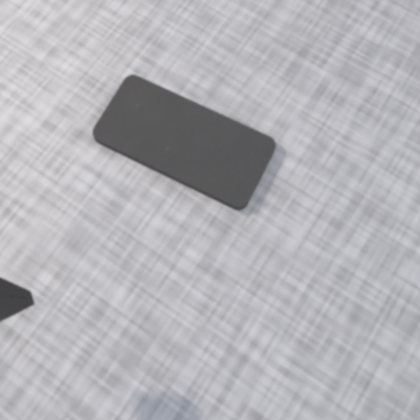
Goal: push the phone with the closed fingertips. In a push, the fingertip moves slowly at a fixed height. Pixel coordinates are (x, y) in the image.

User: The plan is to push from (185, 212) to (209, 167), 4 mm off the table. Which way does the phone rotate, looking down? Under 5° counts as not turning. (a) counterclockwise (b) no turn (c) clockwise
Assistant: a

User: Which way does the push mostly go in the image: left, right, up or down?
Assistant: up
